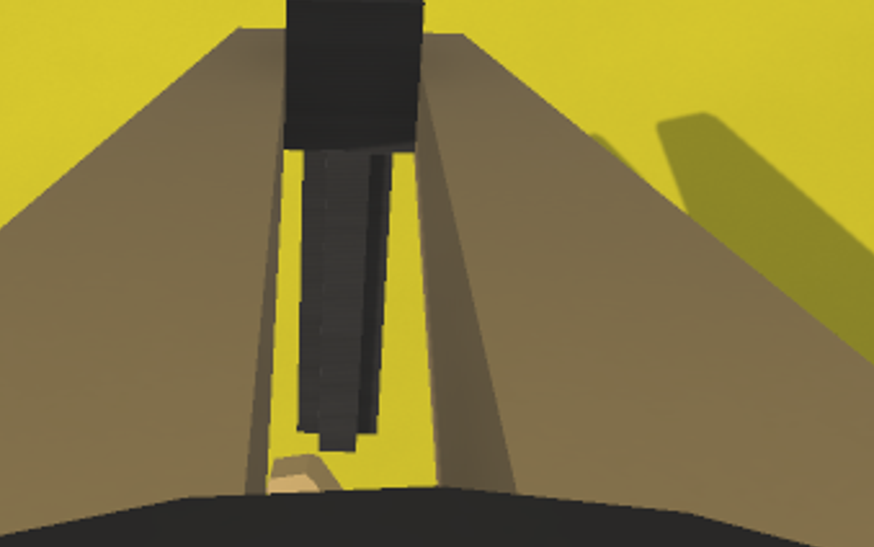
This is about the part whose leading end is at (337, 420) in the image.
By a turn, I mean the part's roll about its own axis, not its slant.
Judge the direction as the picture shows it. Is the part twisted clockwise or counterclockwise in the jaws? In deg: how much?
0°
